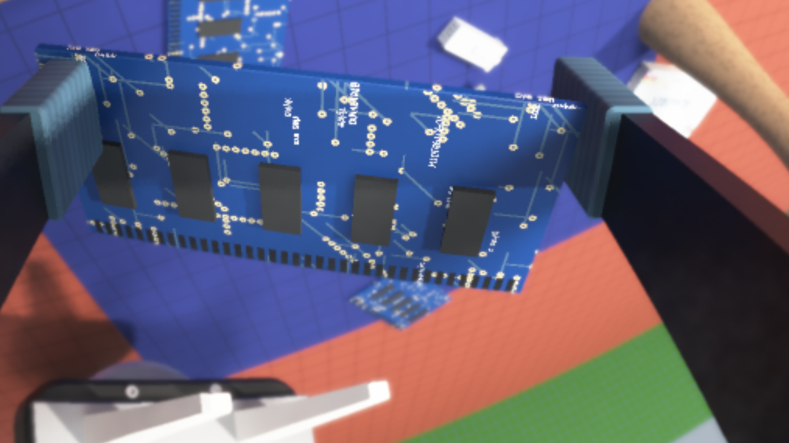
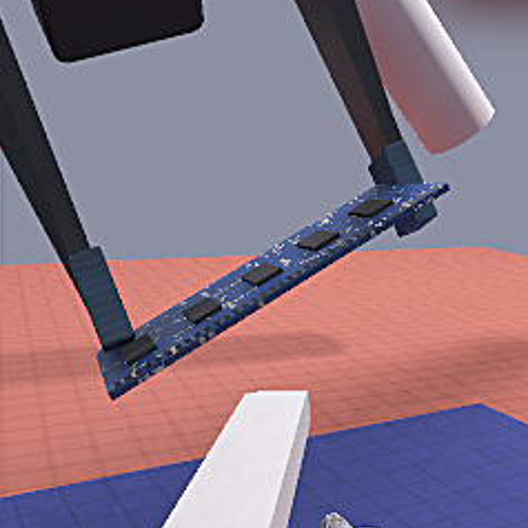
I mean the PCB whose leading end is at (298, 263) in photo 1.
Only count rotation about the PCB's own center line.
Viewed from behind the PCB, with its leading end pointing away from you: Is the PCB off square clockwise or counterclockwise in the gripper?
Clockwise

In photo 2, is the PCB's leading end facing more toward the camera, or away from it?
Toward

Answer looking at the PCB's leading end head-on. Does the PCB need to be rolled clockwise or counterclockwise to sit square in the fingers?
Clockwise

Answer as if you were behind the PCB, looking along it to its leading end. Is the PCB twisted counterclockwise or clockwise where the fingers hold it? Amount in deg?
Clockwise, 10 deg

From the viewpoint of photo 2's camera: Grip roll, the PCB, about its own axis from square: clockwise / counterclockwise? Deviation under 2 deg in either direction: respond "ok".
Counterclockwise
